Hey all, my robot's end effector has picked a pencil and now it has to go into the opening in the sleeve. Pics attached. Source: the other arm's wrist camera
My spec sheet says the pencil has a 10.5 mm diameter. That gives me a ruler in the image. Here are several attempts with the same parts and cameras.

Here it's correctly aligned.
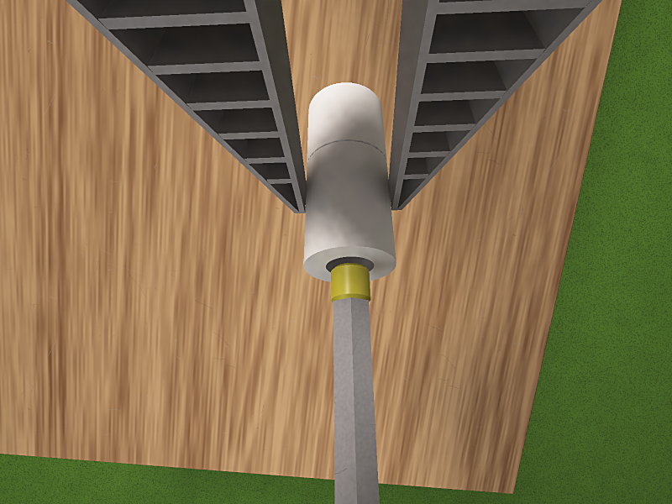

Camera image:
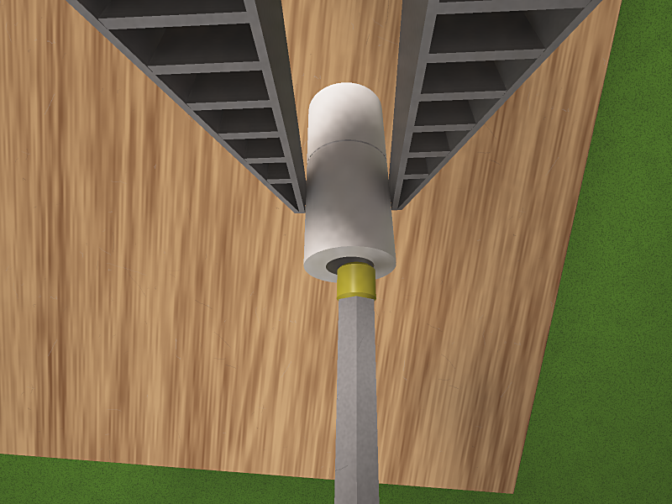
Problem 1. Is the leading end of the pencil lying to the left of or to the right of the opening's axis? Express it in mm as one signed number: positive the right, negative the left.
1.8

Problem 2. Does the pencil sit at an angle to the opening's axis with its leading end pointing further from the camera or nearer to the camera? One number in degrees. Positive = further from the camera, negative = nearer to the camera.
0

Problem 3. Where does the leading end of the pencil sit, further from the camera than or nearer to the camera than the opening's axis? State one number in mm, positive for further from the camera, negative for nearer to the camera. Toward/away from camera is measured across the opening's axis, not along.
0.4
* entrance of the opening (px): x=349, y=266
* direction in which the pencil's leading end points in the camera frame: [0.02, -0.89, 0.45]
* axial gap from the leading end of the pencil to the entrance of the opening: 0.3 mm

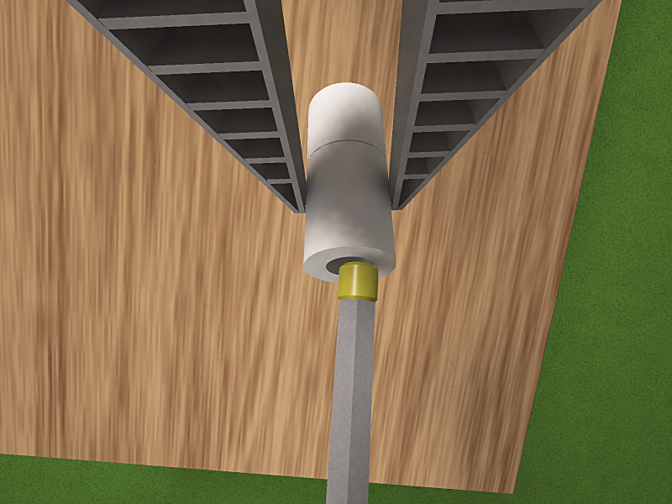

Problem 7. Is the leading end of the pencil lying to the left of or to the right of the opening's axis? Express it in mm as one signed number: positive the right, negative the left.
2.5

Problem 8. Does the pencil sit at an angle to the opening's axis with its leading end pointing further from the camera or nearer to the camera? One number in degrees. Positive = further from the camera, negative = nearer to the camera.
-9

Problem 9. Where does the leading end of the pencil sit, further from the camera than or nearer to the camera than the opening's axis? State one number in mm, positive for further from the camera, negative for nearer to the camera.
-2.4
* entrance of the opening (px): x=349, y=266
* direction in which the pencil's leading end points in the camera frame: [0.07, -0.95, 0.30]
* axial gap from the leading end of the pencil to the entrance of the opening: 0.9 mm

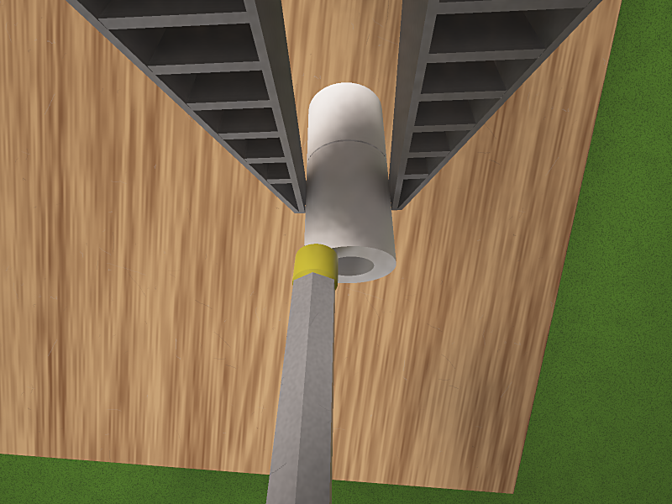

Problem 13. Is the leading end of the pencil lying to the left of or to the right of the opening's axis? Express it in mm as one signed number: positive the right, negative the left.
-8.6

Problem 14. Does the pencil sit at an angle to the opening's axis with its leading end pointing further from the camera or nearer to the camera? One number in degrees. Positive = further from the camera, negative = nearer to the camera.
18

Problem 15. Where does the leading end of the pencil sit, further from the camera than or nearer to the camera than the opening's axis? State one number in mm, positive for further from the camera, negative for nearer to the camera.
-10.4
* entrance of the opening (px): x=349, y=266
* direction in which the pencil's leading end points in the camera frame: [0.00, -0.70, 0.71]
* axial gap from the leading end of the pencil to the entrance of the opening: 1.5 mm

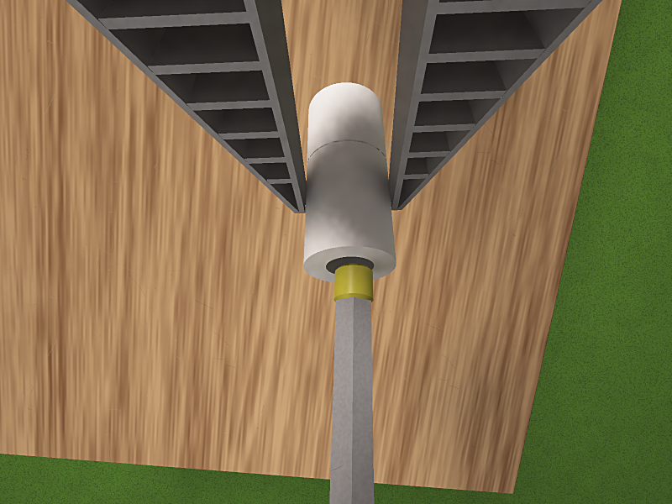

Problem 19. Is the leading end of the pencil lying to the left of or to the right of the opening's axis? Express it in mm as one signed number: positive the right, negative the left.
1.1

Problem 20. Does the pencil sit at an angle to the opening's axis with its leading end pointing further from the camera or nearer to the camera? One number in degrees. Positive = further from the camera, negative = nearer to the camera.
1

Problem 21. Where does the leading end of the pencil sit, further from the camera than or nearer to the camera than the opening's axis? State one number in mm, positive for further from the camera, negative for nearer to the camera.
1.3
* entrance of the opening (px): x=349, y=266
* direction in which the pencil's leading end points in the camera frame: [0.03, -0.89, 0.46]
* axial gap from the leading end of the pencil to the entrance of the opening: 0.3 mm

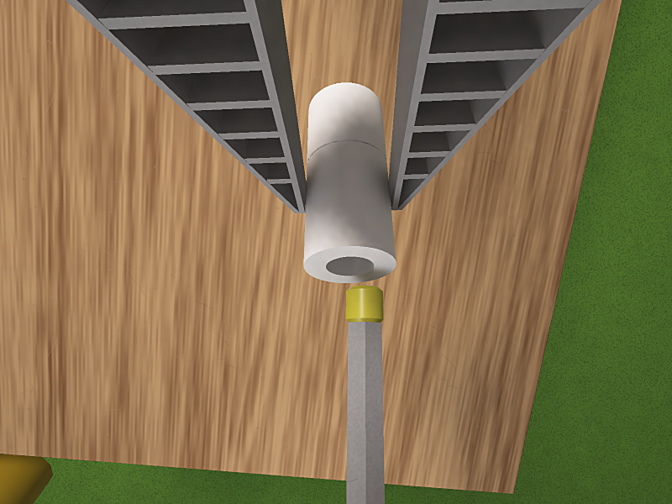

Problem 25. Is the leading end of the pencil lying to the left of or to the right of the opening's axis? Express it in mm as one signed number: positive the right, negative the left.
3.8

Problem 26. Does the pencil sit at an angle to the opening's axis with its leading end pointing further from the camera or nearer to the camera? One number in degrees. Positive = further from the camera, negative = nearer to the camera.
-10

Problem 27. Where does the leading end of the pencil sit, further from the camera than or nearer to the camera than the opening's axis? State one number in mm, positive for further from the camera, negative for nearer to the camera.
6.3
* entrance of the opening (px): x=349, y=266
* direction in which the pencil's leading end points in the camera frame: [0.02, -0.96, 0.29]
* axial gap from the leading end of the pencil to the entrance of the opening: 4.1 mm

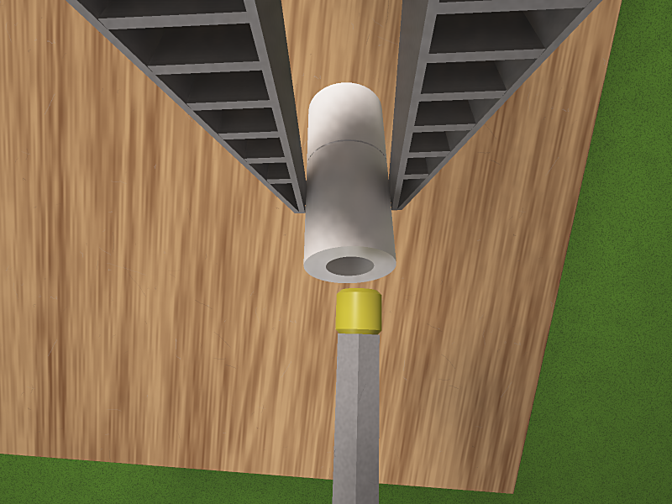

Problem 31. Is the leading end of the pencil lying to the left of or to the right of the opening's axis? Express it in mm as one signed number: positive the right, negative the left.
2.1

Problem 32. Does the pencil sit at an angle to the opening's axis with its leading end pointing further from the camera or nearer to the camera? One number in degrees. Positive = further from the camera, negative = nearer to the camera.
-12

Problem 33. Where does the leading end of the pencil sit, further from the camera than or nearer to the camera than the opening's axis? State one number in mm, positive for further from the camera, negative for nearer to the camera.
-11.9
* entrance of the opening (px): x=349, y=266
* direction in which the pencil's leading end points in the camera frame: [0.03, -0.97, 0.26]
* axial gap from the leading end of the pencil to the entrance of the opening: 11.3 mm

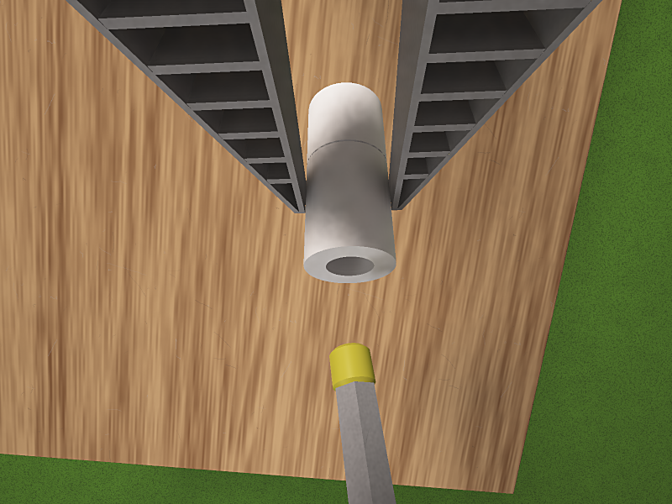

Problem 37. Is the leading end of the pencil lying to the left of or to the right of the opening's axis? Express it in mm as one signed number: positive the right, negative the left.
-0.8

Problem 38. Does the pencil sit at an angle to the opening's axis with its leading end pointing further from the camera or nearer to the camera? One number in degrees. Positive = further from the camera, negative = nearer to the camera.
14

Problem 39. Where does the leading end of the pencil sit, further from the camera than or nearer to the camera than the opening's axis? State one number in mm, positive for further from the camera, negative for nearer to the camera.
3.3
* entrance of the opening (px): x=349, y=266
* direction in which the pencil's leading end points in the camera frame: [-0.12, -0.75, 0.64]
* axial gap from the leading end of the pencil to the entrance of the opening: 21.9 mm
